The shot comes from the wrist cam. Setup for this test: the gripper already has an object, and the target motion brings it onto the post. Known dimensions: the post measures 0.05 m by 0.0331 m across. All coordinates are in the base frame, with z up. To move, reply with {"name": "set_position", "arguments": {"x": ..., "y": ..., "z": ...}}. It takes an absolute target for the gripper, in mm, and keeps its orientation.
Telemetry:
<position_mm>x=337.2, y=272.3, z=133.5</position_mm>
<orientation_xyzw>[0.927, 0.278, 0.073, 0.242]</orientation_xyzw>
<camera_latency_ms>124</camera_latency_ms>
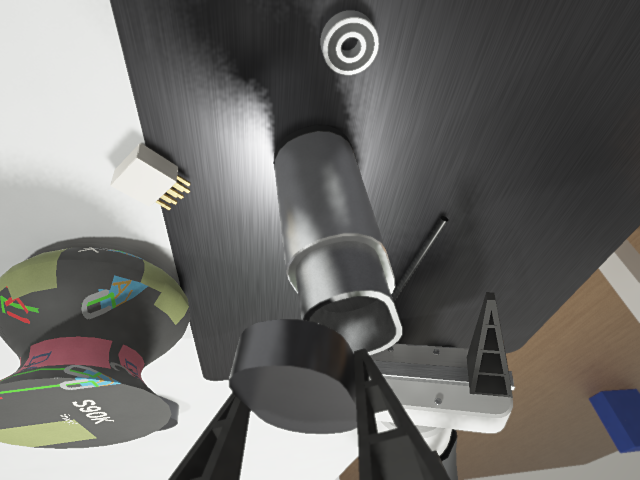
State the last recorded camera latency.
124 ms
